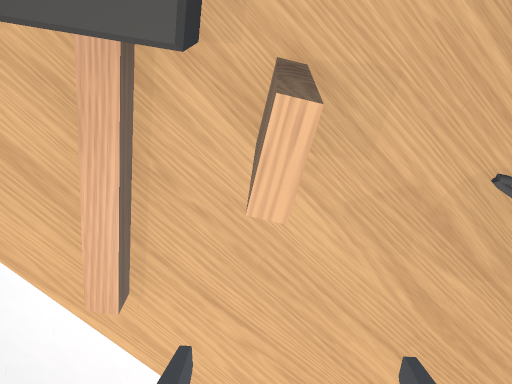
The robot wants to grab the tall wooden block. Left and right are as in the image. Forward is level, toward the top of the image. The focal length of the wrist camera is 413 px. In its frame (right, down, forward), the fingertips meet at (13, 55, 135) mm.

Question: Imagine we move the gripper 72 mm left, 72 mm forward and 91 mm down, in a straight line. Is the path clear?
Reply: No.

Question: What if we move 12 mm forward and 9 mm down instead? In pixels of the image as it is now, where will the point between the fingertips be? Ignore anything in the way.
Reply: (296, 313)

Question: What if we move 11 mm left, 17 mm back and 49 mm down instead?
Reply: (264, 299)
